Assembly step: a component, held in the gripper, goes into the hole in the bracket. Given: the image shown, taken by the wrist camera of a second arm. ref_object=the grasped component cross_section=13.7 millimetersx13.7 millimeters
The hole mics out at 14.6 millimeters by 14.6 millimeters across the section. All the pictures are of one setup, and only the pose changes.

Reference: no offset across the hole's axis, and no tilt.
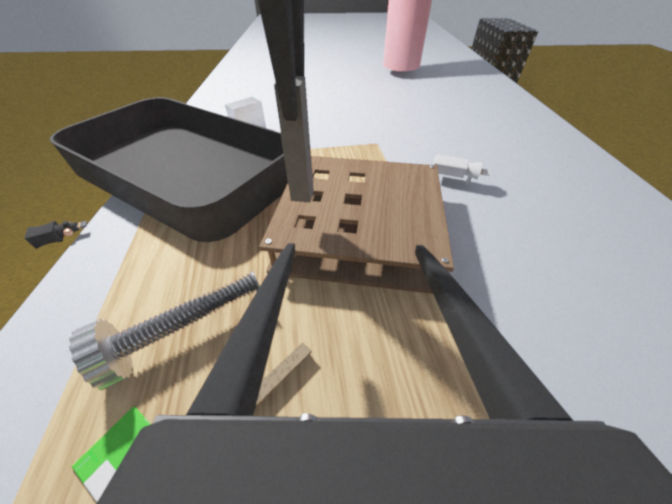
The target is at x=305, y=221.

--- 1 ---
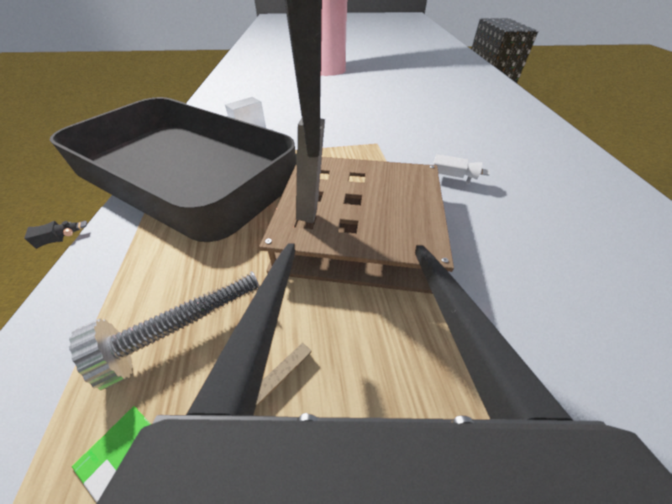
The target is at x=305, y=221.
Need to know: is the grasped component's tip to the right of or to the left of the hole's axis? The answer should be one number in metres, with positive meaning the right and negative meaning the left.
0.0013

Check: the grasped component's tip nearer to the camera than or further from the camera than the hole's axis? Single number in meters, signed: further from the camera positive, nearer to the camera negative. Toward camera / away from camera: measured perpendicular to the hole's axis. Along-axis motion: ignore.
0.0036

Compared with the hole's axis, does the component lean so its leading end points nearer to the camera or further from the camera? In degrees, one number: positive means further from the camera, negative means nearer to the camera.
2
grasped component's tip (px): x=306, y=215
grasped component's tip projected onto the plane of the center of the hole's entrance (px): x=306, y=218

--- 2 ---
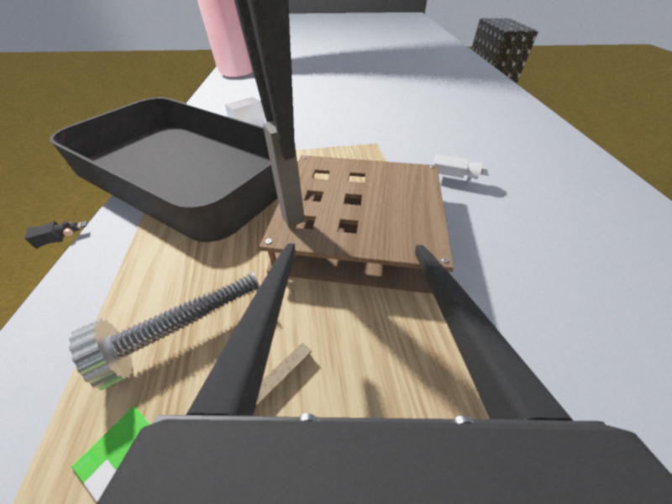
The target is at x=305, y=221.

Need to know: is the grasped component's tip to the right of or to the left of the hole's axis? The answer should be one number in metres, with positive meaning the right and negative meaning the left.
-0.0088

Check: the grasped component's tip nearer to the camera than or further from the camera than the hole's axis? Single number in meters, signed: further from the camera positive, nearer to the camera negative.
0.0026

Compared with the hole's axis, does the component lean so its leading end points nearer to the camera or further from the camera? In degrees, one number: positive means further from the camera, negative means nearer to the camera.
2
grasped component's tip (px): x=293, y=219
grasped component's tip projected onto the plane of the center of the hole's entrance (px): x=293, y=220

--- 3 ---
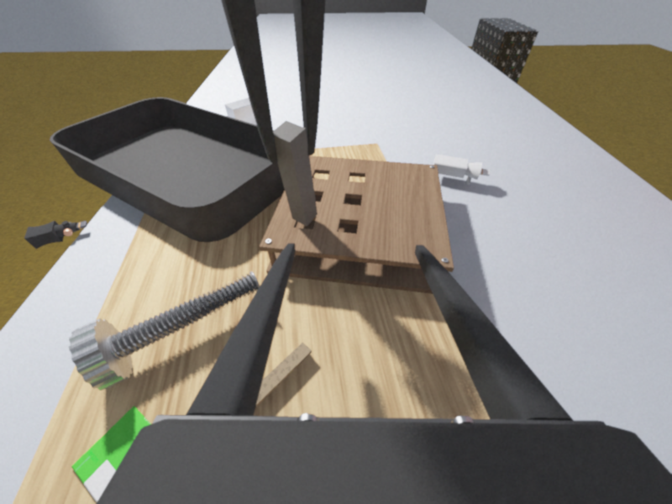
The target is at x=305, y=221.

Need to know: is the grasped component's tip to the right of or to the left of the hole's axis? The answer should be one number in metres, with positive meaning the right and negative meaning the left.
0.0001

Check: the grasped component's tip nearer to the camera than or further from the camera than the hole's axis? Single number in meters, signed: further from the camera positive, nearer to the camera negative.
0.0000

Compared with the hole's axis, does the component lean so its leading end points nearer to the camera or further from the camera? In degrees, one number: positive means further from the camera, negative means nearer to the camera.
10
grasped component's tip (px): x=305, y=216
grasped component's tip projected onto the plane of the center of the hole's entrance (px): x=305, y=221

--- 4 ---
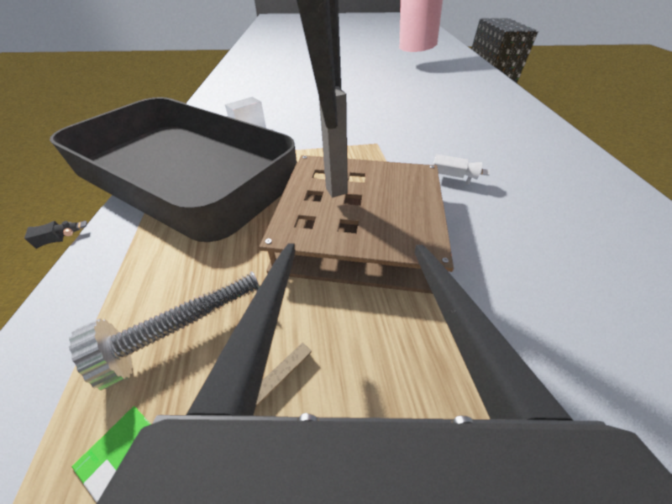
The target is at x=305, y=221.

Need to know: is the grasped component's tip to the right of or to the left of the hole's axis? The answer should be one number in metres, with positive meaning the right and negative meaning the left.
0.0260

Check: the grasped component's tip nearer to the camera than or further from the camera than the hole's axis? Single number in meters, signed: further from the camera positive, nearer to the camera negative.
0.0222

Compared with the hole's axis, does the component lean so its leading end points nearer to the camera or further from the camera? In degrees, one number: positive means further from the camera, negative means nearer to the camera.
1
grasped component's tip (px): x=336, y=191
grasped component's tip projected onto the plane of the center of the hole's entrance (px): x=336, y=202

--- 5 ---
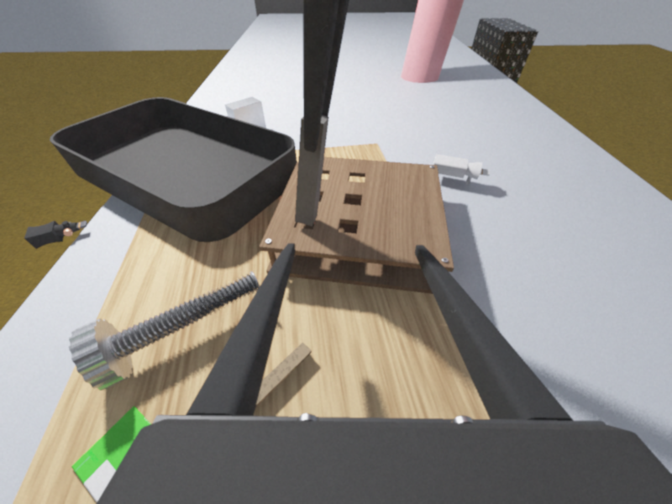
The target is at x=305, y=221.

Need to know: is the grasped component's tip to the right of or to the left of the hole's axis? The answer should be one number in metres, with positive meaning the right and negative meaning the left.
0.0008

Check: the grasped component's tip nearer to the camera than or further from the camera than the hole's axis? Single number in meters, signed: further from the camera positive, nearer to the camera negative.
-0.0016

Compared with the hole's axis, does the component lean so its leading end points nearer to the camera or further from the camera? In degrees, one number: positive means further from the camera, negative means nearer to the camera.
-4
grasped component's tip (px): x=306, y=218
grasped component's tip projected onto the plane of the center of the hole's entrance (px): x=306, y=223

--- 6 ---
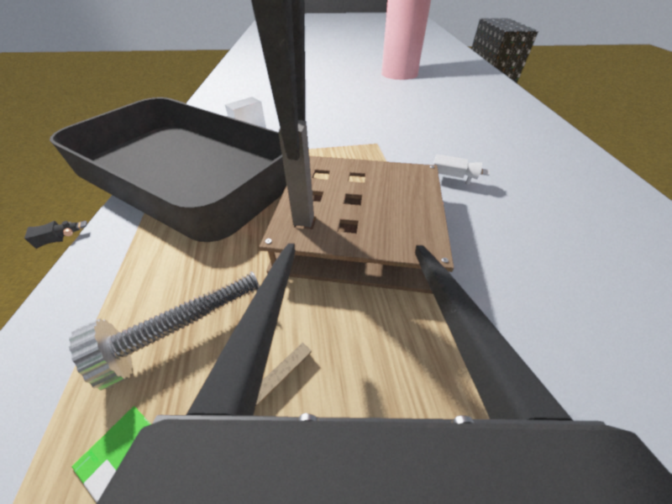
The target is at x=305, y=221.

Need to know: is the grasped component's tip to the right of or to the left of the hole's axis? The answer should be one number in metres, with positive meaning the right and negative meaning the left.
-0.0011

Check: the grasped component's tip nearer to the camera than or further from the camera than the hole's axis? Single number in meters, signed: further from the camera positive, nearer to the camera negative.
0.0011

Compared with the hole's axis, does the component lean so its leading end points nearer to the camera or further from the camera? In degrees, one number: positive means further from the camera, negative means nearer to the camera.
0
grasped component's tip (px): x=303, y=220
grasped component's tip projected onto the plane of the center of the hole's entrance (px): x=303, y=220

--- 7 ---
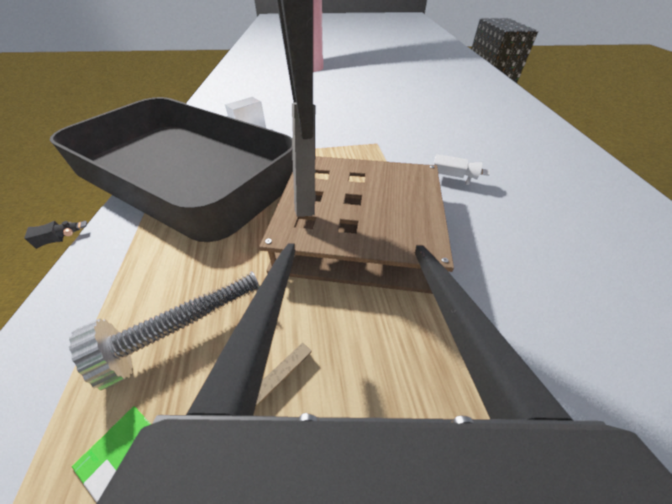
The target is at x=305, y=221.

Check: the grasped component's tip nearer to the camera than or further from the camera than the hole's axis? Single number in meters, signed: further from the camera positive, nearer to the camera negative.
0.0023

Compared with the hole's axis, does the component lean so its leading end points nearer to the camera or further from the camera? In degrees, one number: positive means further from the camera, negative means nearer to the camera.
-17
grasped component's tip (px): x=304, y=212
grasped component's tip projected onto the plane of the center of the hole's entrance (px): x=305, y=219
